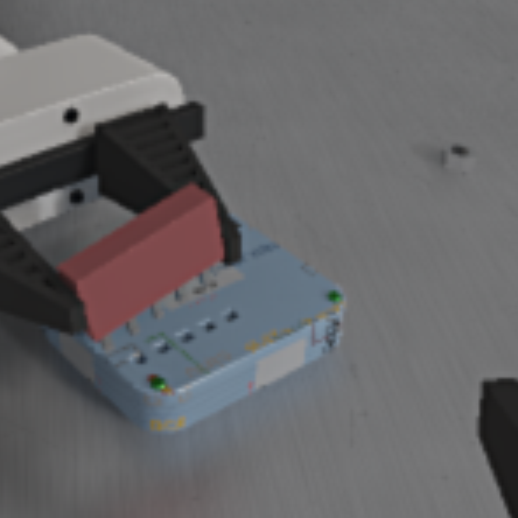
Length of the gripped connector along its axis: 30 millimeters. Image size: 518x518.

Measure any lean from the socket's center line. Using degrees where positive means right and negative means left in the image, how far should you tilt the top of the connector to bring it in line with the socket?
9.6°
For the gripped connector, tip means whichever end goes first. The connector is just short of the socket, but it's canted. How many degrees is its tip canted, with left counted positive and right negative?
-9.6°
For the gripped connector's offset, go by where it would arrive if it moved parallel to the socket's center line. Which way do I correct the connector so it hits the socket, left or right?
right
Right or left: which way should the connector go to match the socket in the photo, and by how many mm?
Right, 7 mm
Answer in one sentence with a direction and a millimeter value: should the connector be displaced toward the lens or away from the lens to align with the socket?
It should be displaced 11 mm away from the lens.
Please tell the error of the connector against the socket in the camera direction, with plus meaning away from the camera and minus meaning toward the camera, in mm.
-11 mm
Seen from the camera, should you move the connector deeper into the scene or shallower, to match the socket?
Deeper
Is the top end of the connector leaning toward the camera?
Yes
